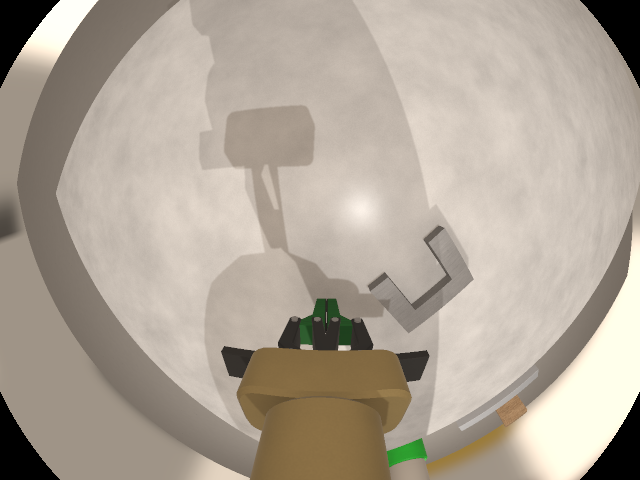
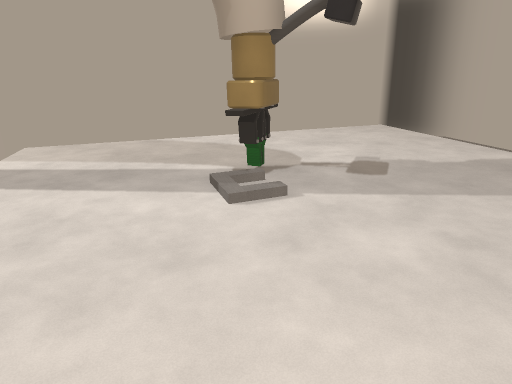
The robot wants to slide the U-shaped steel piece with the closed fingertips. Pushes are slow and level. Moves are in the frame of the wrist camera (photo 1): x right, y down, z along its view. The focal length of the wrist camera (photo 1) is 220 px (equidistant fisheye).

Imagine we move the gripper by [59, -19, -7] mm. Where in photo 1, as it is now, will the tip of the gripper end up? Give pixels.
[399, 284]

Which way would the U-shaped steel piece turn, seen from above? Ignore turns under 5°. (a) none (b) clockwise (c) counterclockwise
b
